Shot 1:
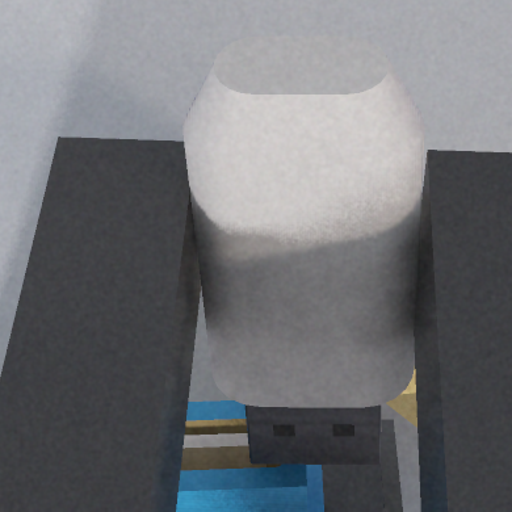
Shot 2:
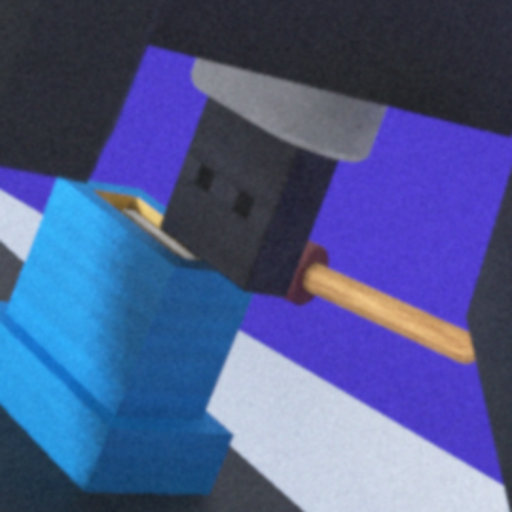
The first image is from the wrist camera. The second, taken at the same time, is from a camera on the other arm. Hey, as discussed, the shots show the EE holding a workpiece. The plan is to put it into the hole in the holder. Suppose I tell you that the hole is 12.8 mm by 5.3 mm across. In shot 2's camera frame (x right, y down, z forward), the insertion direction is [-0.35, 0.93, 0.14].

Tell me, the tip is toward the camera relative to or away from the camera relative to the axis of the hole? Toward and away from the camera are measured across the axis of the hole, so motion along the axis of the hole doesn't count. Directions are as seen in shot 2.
toward

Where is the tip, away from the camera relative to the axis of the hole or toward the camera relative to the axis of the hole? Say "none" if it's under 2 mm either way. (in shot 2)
toward

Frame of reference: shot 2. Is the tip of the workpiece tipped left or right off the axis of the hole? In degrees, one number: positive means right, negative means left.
1

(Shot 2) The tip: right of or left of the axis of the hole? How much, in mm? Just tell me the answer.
5.8 mm right

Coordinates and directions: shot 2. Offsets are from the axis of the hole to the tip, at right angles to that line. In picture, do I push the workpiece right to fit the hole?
No

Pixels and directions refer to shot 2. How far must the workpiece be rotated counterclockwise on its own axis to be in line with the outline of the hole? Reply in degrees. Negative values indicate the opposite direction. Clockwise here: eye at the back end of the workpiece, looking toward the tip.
4

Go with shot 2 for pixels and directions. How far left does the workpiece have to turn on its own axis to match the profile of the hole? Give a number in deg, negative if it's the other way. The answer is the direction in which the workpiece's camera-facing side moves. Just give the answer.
-4
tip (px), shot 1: (315, 444)
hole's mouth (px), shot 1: (214, 444)
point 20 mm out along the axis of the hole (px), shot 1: (205, 310)
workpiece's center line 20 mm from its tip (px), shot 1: (310, 309)
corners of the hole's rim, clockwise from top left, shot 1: (148, 422), (282, 417), (283, 466), (145, 472)
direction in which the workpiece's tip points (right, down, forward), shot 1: [0.02, 0.77, 0.64]
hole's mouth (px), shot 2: (156, 225)
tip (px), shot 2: (220, 262)
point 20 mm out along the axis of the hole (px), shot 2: (244, 3)
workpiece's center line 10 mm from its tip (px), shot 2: (265, 144)
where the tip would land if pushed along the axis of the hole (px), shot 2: (214, 276)
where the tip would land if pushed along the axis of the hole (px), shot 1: (315, 451)

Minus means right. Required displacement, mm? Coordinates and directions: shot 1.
9.4 mm

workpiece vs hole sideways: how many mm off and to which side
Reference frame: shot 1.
9.4 mm, right
